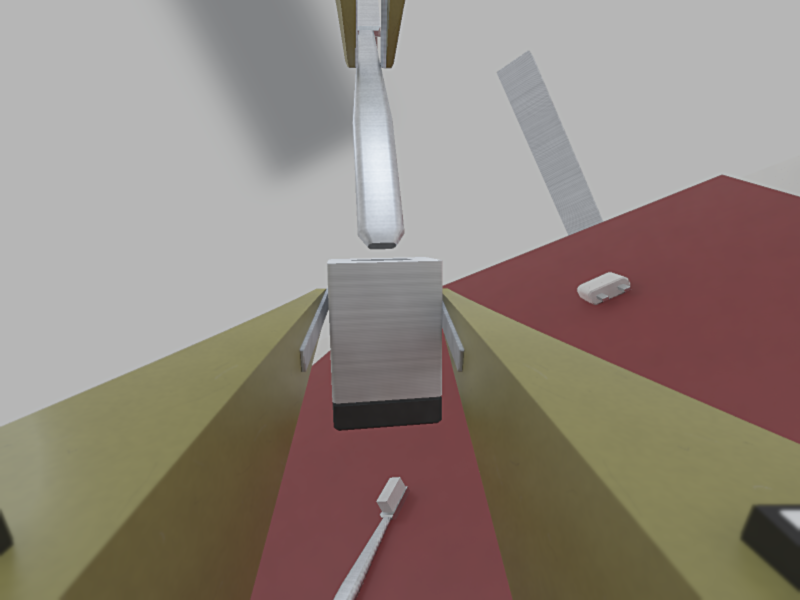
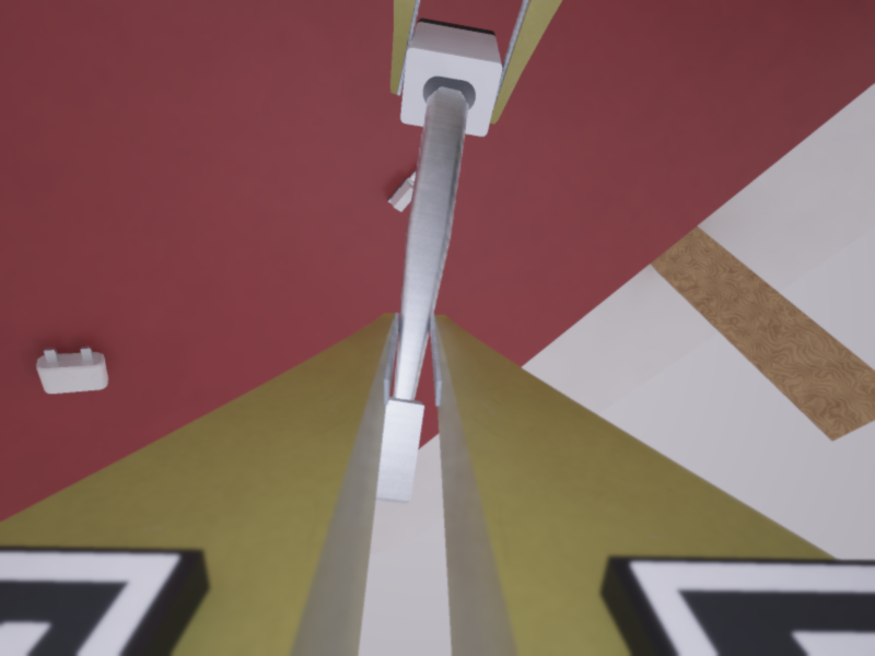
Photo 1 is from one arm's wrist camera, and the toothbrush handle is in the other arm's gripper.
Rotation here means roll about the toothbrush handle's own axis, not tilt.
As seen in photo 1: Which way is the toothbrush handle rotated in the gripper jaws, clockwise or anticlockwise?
anticlockwise

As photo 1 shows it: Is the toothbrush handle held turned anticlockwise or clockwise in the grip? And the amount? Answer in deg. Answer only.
6° anticlockwise

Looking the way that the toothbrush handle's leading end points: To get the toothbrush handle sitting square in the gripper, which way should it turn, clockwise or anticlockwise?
anticlockwise

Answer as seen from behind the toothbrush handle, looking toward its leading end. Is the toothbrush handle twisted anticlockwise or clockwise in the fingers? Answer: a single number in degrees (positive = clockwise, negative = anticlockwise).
6
